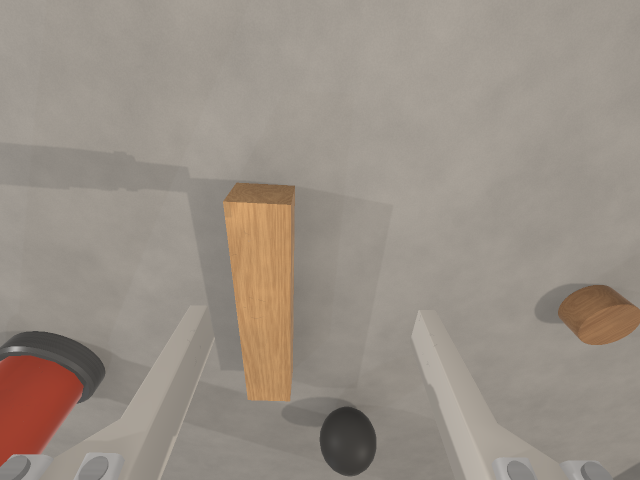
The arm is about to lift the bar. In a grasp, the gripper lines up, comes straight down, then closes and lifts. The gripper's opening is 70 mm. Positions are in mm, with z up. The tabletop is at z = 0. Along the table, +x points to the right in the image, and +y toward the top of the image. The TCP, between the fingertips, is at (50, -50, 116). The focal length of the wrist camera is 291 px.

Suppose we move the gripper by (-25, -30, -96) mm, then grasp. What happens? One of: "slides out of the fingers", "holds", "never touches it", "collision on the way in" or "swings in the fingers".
holds

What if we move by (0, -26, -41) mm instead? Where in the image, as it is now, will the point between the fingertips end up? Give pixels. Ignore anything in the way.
(315, 299)

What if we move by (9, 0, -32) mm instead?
(334, 269)

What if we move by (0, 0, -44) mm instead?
(314, 254)

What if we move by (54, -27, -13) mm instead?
(439, 346)
